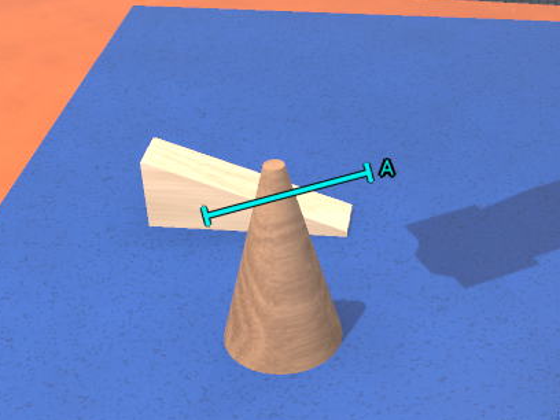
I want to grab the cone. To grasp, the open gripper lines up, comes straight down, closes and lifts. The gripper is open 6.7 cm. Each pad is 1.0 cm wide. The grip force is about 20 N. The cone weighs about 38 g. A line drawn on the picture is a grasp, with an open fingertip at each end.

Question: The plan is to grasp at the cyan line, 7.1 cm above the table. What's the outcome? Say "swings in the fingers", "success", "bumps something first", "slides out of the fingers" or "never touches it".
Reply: success
